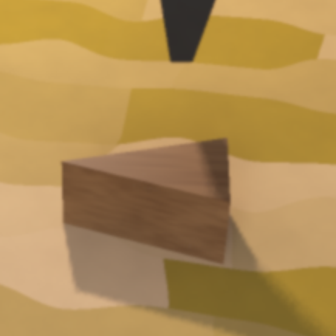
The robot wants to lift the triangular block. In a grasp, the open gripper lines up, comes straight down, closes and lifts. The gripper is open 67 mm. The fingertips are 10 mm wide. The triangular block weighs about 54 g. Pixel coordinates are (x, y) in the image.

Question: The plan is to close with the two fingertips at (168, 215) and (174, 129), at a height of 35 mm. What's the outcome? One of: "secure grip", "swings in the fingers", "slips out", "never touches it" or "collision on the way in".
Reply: secure grip
